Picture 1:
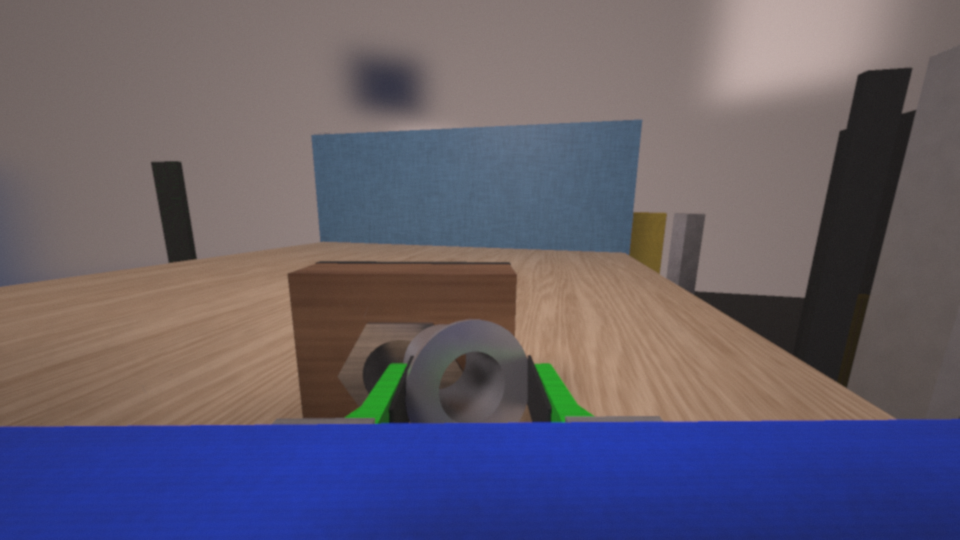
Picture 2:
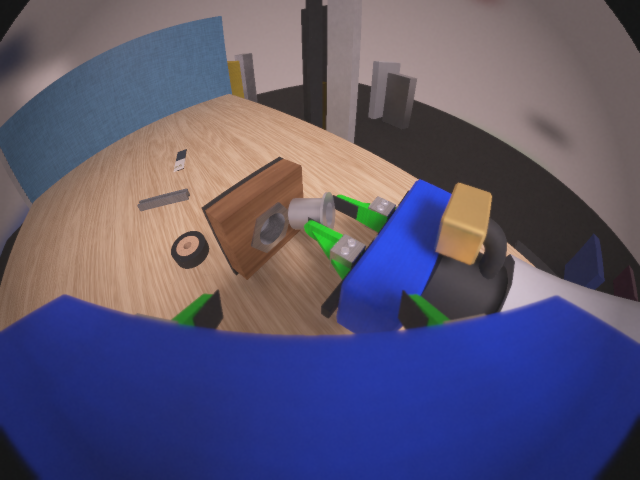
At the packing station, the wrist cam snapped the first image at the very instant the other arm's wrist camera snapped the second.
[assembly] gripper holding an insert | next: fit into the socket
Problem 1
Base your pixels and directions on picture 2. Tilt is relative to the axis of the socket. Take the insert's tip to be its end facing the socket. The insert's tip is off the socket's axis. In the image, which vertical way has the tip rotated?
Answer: Down
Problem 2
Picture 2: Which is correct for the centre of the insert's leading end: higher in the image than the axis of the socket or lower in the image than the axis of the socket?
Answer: Higher
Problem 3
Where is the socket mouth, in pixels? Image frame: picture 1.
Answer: [401, 376]
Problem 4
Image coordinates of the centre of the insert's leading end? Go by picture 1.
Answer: [441, 361]
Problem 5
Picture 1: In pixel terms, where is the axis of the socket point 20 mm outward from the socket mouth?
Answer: [388, 408]
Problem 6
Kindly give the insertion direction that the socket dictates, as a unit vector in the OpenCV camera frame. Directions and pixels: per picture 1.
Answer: [-0.03, -0.19, 0.98]
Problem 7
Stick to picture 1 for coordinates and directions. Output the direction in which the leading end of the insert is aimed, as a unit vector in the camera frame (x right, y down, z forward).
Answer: [-0.39, 0.04, 0.92]
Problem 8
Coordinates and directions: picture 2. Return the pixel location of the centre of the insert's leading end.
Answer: [295, 213]
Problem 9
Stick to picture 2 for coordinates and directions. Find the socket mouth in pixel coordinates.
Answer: [272, 229]
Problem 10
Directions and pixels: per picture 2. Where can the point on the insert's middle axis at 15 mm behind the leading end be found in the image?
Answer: [312, 213]
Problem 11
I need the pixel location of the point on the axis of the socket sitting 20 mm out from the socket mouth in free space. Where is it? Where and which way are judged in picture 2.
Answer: [290, 239]
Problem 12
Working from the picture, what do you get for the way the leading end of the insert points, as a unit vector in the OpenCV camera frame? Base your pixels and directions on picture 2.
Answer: [-0.94, -0.04, 0.34]
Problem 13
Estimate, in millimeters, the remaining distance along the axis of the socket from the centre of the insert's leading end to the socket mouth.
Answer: 12.3 mm
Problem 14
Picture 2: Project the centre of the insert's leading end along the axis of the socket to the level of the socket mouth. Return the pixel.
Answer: [284, 207]
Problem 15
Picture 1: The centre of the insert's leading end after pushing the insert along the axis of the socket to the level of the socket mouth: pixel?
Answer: [444, 346]
